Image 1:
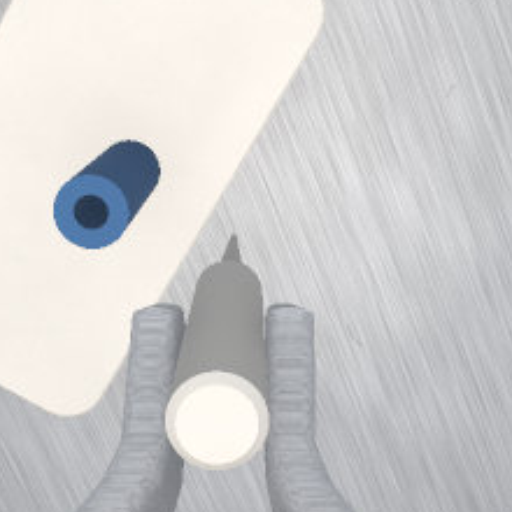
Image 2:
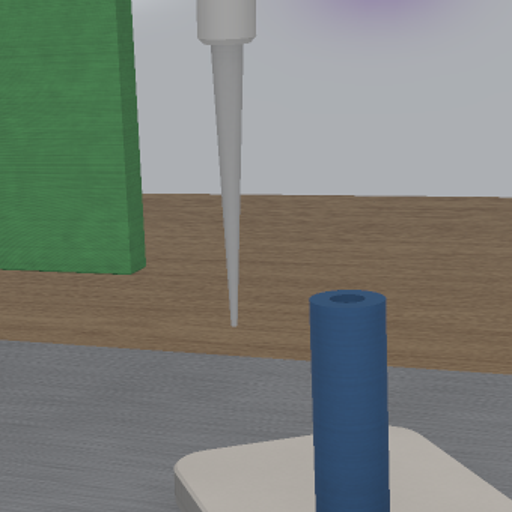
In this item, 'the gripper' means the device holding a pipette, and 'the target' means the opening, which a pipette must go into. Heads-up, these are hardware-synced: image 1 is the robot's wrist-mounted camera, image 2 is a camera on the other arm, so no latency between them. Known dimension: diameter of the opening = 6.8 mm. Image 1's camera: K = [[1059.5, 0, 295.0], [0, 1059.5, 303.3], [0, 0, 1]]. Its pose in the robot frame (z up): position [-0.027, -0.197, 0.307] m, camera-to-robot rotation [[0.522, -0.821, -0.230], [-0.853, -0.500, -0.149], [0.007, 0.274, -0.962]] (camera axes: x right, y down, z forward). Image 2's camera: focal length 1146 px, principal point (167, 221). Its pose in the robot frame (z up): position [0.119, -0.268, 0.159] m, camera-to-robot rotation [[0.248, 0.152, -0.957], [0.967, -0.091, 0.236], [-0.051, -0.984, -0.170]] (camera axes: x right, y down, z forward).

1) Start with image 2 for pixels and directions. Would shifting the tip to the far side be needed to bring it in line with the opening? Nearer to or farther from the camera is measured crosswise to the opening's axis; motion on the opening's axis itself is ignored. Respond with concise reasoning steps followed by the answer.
Image 2: tip at (234, 325), opening at (347, 298)
Image 1: tip at (233, 237), opening at (91, 212)
Let g be the gap along the axis, d the offset away from image 2's camera, and s the offset to the right in image 2
s ≈ -20.8 mm
In image 2 it looks -4.5 mm out along the axis: 0.97 g + 0.24 d + 0.01 s = -4.5
In image 1 it looks -14.9 mm out along the axis: 0.26 g + 0.96 d - 0.12 s = -14.9
Solving: g = 0.1 mm, d = -18.1 mm
Final answer: Yes
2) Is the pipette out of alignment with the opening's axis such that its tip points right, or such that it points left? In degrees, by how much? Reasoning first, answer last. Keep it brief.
Tip at (234, 325)
50 mm back along its center line: (226, 41)
If it were straight, that would be at (222, 40)
The difference has a component of 5.7 px right
At about 5.94 px/mm, that's 5.7 / 5.94 = 1.0 mm
Its rear end leans asin(1.0 / 50) = 1° that way, so its tip points left
Final answer: Left, 1°
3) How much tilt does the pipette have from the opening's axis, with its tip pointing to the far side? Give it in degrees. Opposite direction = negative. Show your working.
If it were straight, the pipette would be seen about 75° from end-on
It's seen about 71° from end-on
Its rear end leans 75 - 71 = 4° to the near side, so its tip points to the far side
Final answer: 4
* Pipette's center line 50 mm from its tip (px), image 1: (228, 292)
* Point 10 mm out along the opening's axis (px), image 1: (81, 222)
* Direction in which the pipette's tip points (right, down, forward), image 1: [-0.04, -0.22, 0.97]
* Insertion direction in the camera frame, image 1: [-0.01, -0.27, 0.96]
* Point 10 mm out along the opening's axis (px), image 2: (346, 247)
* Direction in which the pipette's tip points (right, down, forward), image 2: [0.04, 0.97, 0.23]
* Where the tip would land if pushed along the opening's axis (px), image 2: (234, 326)
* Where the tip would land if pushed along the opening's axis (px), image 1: (233, 236)
